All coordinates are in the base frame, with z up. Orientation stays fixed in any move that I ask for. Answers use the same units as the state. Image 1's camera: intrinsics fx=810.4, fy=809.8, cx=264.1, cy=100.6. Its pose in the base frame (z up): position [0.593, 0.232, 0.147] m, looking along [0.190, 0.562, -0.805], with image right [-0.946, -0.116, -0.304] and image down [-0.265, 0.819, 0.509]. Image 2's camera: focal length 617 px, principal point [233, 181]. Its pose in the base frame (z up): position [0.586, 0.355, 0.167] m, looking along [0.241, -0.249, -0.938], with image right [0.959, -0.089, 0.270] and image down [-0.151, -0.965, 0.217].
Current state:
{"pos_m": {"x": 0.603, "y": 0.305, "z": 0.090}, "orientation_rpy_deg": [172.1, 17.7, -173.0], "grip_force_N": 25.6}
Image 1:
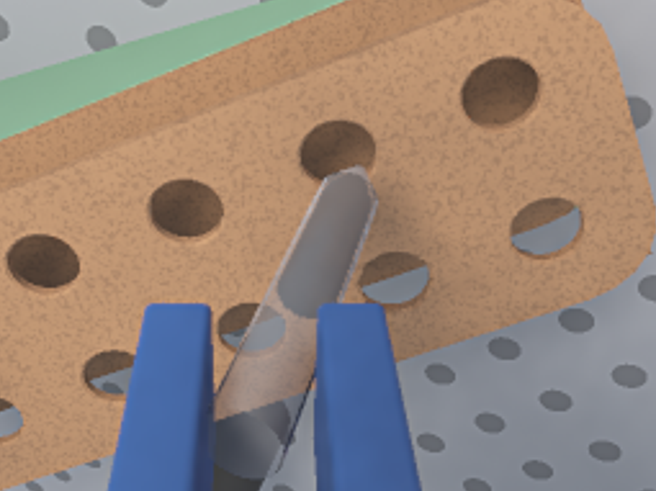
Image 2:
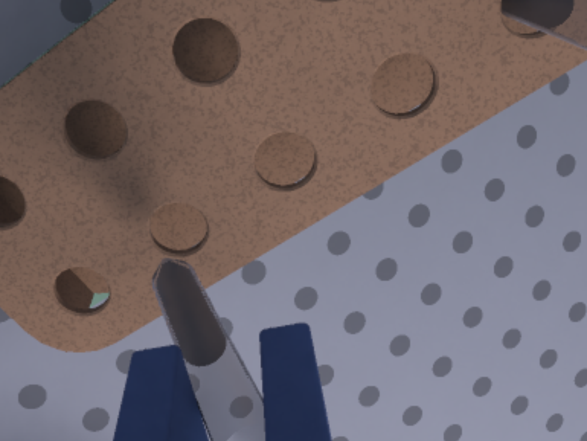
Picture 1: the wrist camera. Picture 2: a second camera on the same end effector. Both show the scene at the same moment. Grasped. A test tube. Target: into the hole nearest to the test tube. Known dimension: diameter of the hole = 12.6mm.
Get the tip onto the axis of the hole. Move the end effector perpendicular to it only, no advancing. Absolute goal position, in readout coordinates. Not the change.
{"x": 0.605, "y": 0.307, "z": 0.091}
